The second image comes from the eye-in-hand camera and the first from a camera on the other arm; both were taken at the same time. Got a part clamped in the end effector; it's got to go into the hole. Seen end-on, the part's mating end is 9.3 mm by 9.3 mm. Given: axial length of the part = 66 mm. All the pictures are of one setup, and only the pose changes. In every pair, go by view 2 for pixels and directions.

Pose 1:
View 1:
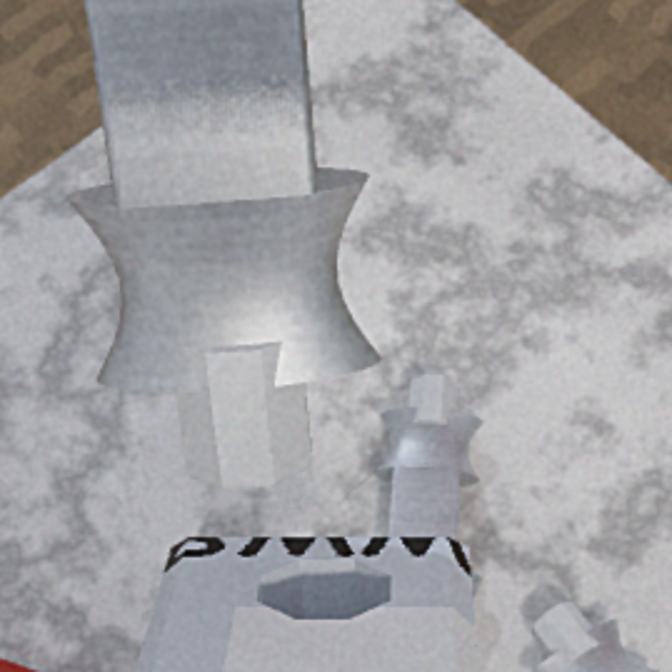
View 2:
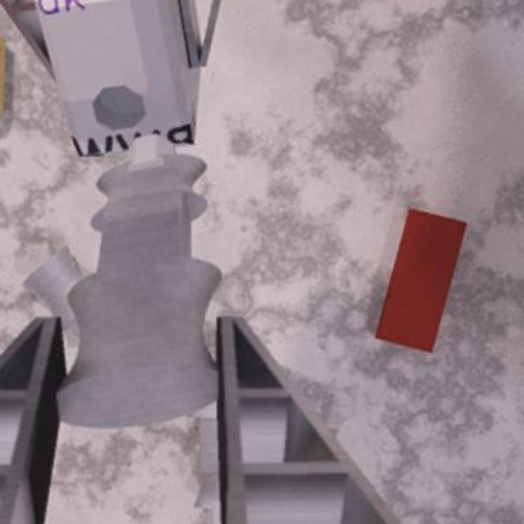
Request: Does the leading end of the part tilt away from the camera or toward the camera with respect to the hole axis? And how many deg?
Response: 3° away
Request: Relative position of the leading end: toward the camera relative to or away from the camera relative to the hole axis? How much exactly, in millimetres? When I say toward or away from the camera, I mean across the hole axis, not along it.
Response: 5 mm away
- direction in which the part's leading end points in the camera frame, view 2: [-0.01, -0.59, 0.81]

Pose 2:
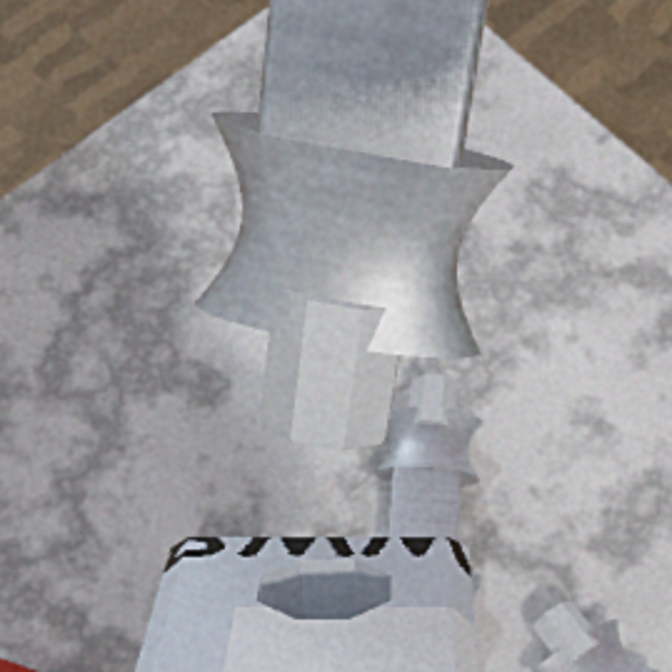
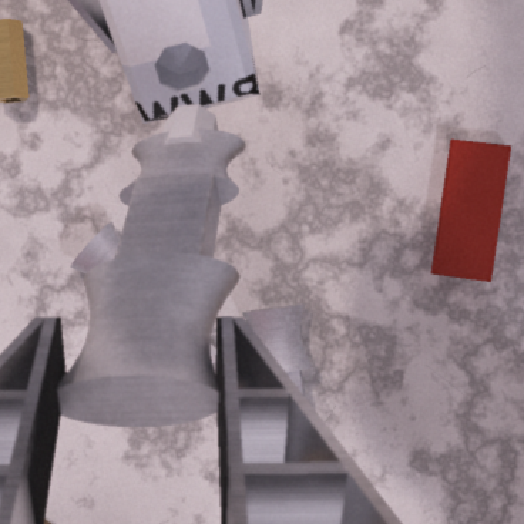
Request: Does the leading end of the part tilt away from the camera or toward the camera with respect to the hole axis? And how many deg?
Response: 2° toward
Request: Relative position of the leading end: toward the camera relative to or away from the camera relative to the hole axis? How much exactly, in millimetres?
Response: 6 mm away
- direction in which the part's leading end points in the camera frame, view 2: [0.11, -0.68, 0.72]

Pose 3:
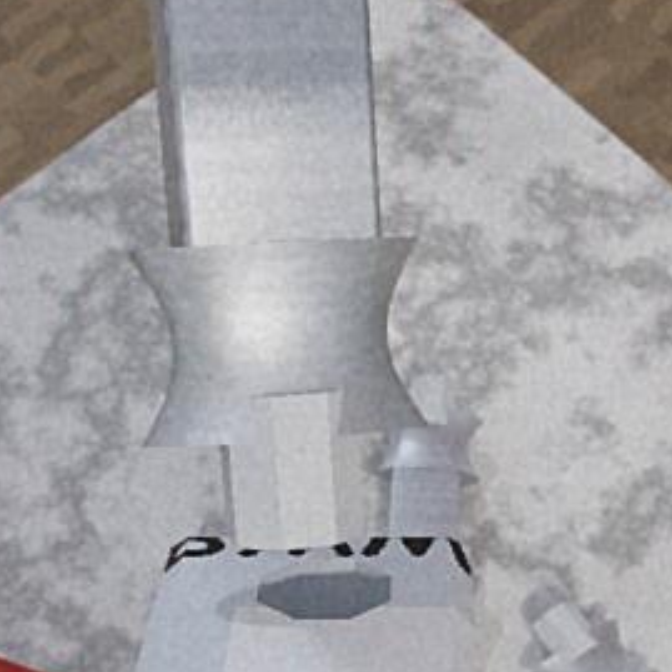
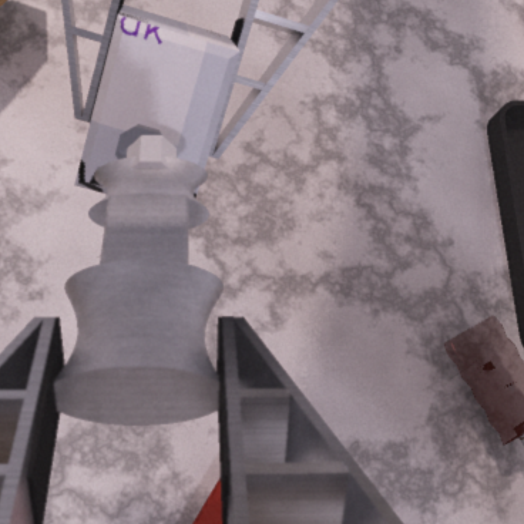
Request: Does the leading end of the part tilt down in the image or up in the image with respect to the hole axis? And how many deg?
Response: 17° up
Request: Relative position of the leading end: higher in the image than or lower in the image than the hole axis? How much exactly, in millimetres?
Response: 0 mm
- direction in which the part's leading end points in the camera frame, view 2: [-0.01, -0.59, 0.81]

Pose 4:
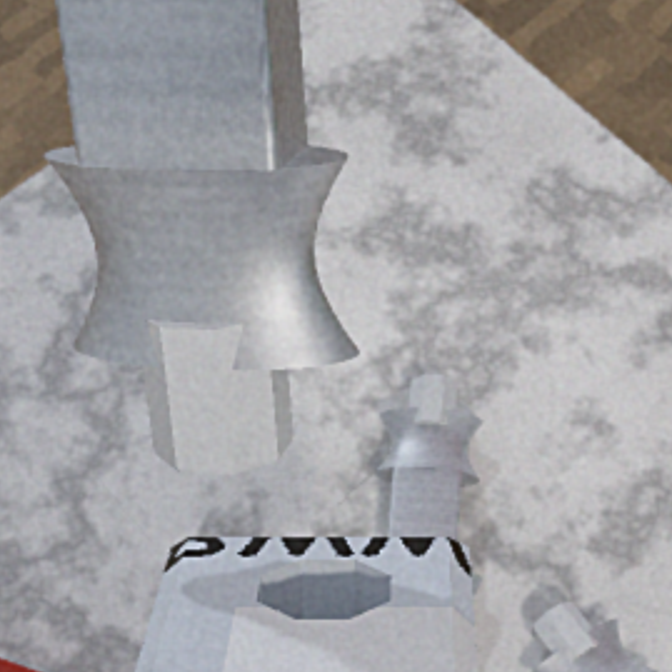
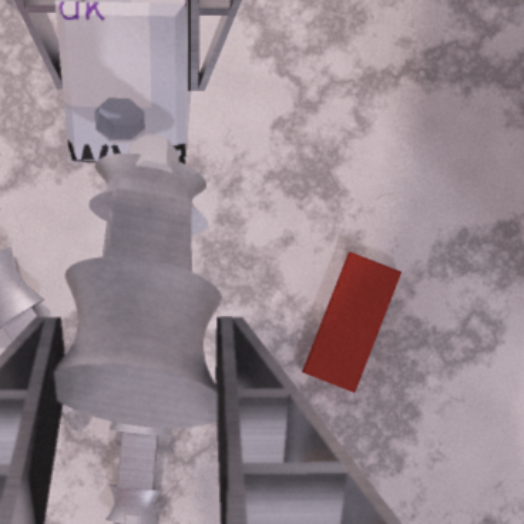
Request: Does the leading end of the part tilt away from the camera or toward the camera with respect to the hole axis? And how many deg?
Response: 1° away
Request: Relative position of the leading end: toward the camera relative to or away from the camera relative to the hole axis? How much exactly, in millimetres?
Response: 1 mm away
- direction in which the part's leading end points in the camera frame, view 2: [-0.01, -0.59, 0.81]
